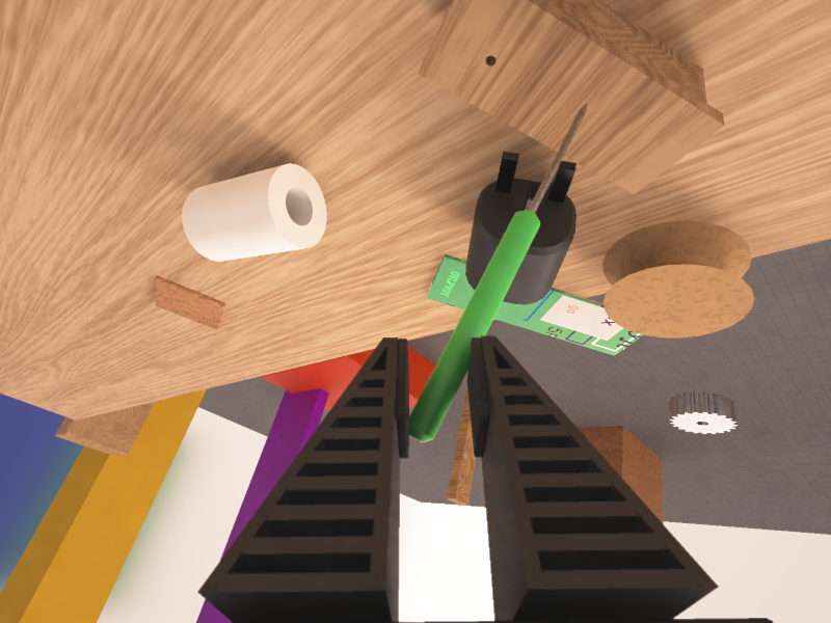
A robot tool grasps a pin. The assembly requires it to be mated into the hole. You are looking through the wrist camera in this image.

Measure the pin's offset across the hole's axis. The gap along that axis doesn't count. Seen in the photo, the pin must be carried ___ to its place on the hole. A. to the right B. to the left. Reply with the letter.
B

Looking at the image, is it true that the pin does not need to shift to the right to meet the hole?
Yes

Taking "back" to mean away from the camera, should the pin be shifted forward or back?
forward

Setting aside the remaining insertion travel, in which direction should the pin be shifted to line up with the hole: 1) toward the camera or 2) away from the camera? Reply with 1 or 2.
1

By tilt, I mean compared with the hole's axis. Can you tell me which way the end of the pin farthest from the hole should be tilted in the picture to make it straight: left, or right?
Right

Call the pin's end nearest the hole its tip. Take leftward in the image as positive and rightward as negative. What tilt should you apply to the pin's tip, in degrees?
16°

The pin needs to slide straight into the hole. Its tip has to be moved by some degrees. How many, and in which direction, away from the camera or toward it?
12 degrees, away from the camera.
